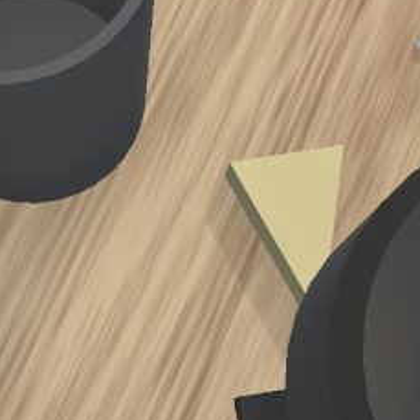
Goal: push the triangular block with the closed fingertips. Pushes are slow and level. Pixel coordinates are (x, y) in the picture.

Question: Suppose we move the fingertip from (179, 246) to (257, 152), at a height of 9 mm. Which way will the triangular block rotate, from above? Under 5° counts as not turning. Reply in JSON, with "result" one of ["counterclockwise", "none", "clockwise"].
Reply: {"result": "clockwise"}
